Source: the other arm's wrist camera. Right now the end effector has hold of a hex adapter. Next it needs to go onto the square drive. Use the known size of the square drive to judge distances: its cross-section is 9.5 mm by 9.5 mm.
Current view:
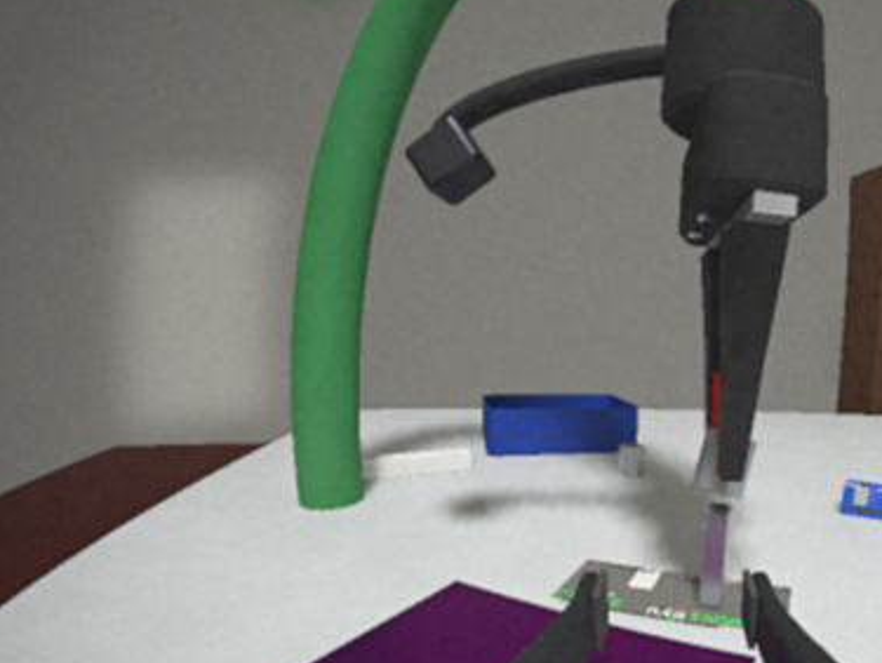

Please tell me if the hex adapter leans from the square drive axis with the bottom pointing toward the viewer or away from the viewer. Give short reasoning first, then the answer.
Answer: If it were straight, the hex adapter would be seen about 74° from end-on
It's seen about 91° from end-on
Its tail end leans 91 - 74 = 17° away from the viewer, so its bottom points toward the viewer
=> Toward

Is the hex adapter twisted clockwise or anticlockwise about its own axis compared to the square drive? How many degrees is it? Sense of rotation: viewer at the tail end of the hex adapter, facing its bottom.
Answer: Clockwise, 5°

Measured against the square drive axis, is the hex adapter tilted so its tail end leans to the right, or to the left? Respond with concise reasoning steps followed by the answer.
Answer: Bottom at (715, 493)
10 mm back along its center line: (722, 468)
If it were straight, that would be at (717, 468)
The difference has a component of 4.9 px to the right
At about 2.55 px/mm, that's 4.9 / 2.55 = 1.9 mm
Its tail end leans asin(1.9 / 10) = 11° that way, so its bottom points to the left
=> Right

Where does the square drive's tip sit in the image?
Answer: (719, 505)

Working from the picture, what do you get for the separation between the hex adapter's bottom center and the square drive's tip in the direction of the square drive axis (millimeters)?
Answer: 4.7 mm

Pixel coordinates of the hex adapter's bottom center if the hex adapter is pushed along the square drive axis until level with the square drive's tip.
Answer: (714, 504)
